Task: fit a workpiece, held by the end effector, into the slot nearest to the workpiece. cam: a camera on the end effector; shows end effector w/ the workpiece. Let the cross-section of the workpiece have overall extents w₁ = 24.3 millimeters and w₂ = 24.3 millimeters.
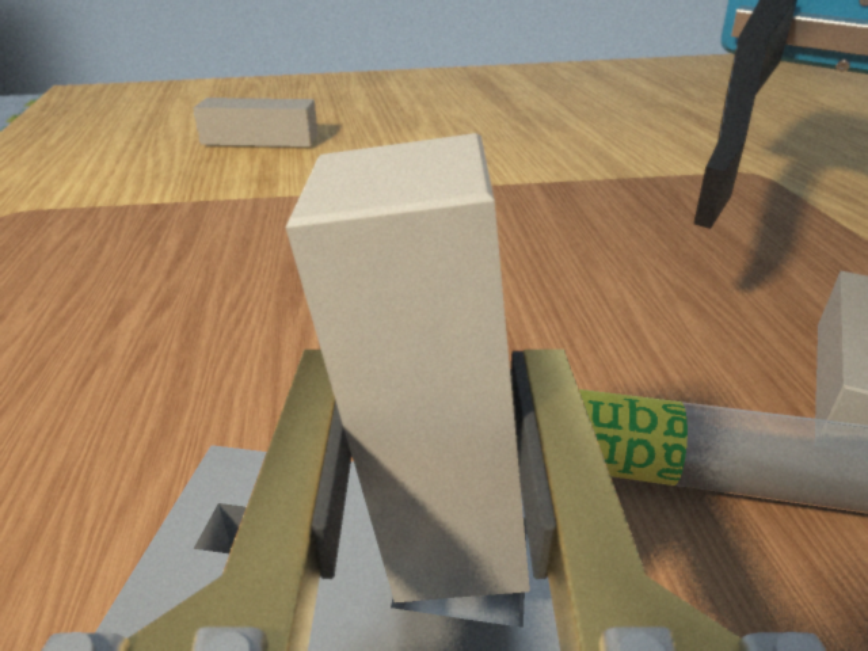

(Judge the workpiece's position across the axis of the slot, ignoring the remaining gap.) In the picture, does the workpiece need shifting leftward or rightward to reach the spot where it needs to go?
It needs shifting rightward.
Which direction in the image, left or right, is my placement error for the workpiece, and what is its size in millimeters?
Left, 1 mm
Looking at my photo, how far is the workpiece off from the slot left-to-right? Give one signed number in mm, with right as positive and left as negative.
-1 mm
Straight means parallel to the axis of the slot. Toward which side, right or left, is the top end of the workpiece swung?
left
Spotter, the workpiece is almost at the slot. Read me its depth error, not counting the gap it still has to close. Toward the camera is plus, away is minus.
+3 mm
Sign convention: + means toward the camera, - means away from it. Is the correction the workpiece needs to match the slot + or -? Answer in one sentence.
The correction is -.
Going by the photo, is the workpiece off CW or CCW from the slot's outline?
It's off 9° CCW.
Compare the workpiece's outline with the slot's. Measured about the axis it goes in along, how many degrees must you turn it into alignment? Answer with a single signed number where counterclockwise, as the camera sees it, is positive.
-9 degrees
